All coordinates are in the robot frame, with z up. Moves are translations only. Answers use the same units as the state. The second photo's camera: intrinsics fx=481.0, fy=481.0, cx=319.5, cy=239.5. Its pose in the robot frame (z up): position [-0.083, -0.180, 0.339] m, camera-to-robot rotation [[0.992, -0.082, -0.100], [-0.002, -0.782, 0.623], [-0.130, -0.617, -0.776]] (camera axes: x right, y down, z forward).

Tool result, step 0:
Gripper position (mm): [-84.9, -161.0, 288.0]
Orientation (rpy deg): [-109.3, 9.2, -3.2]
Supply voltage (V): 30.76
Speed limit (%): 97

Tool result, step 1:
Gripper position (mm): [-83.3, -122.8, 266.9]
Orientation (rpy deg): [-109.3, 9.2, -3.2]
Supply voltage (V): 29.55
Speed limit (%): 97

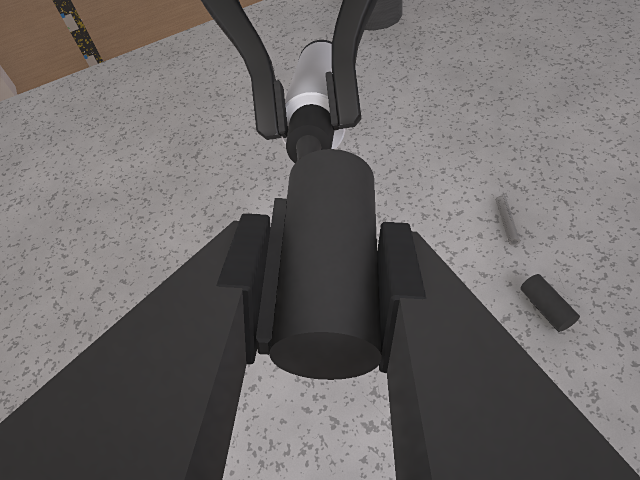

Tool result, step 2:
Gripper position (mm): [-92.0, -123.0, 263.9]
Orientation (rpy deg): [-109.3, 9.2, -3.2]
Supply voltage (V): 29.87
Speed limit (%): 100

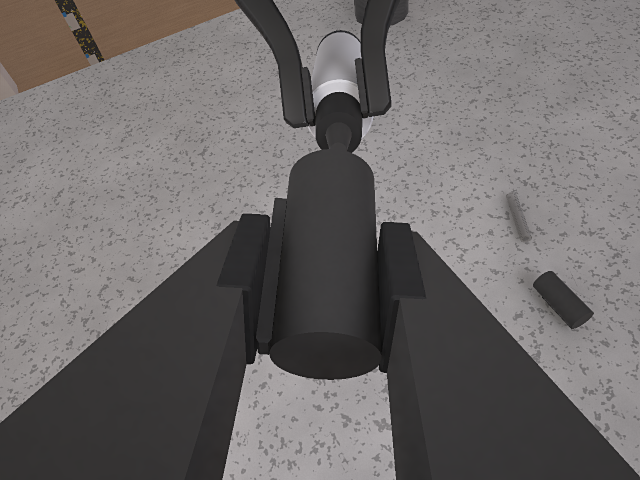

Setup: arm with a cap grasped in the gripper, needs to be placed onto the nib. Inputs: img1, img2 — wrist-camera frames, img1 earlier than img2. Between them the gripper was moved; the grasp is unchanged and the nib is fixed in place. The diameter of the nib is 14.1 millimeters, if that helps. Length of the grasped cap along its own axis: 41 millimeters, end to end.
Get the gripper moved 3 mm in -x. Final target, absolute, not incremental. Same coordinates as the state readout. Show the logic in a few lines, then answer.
Now at [-92.0, -123.0, 263.9]
Move by [-3.0, 0.0, 0.0]
x: -92.0 - 3.0 = -95.0
y: -123.0 + 0.0 = -123.0
z: 263.9 + 0.0 = 263.9
Final answer: [-95.0, -123.0, 263.9]
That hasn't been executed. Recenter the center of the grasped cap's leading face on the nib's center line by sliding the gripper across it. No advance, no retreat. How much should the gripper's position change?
[1.2, -0.3, -0.9]
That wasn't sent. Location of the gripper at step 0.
[-84.9, -161.0, 288.0]
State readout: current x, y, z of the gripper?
[-92.0, -123.0, 263.9]
